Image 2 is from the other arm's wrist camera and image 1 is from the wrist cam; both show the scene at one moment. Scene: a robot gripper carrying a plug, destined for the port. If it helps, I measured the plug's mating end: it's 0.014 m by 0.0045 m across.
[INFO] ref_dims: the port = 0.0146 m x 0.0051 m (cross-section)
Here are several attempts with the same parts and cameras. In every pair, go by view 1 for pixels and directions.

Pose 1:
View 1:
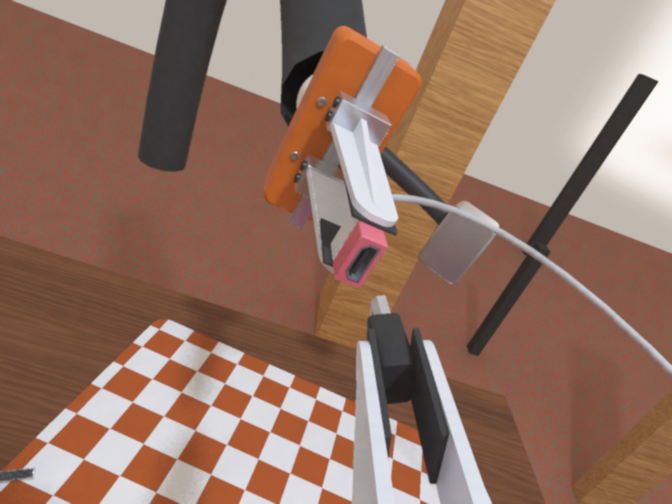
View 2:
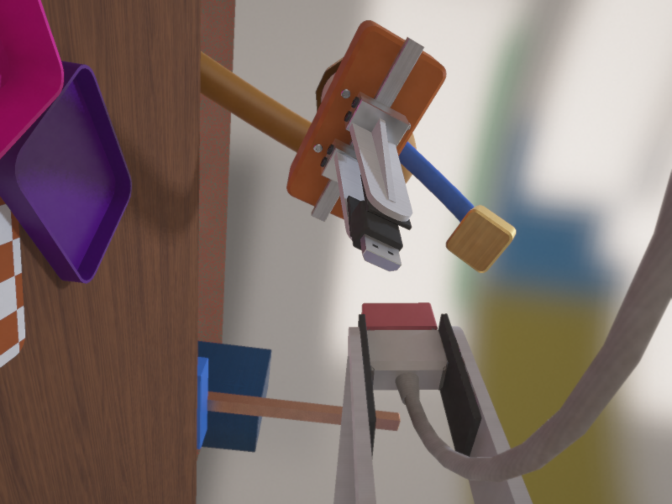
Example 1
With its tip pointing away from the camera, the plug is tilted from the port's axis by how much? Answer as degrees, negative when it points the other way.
-1.8

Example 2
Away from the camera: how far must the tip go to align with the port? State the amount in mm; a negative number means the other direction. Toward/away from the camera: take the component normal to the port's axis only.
-5
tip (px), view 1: (376, 312)
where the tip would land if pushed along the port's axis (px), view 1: (368, 272)
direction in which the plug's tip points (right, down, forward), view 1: [-0.11, -0.57, 0.81]

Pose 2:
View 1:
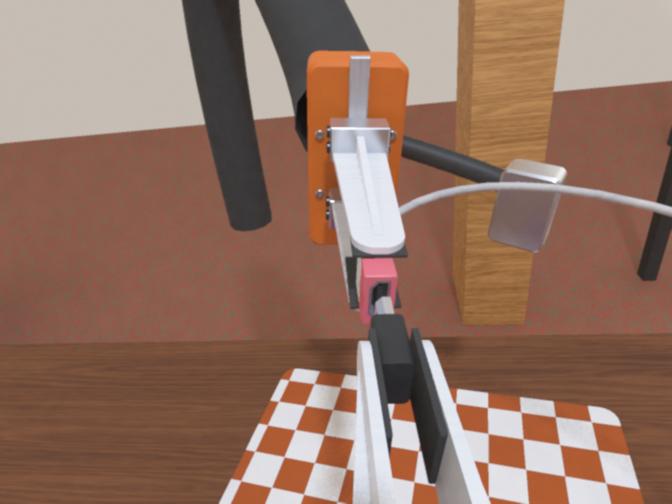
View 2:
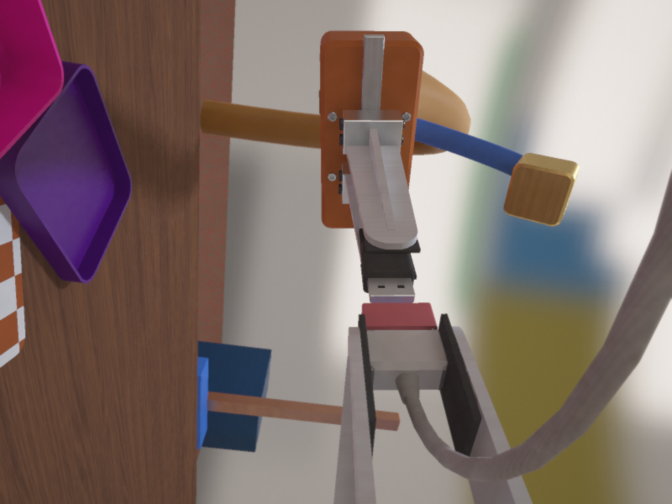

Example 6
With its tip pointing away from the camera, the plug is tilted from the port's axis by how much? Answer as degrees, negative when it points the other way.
0.0

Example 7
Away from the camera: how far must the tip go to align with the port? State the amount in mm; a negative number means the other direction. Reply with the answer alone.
0
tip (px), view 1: (381, 314)
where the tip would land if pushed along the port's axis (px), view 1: (378, 301)
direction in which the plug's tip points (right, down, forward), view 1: [-0.04, -0.54, 0.84]
